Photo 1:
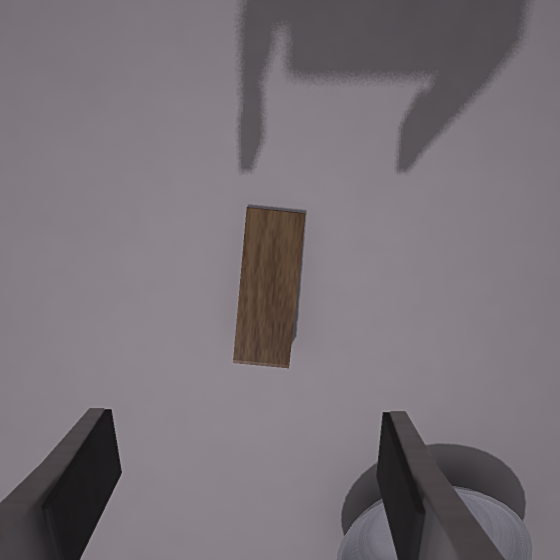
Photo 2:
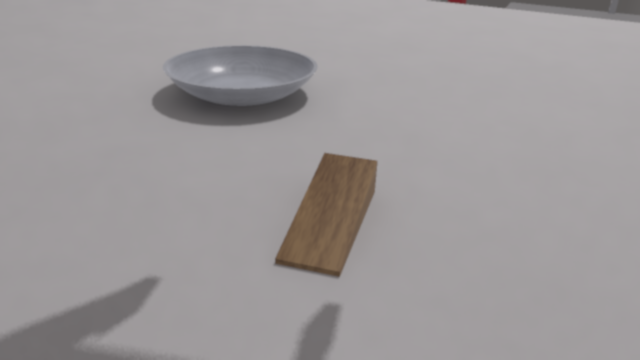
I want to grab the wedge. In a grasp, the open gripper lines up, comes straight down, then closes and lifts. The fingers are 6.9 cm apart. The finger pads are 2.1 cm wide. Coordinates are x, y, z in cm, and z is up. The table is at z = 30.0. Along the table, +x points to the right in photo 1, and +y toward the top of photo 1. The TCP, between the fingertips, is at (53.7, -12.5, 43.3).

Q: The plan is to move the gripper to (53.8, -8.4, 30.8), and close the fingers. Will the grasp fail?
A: Yes.
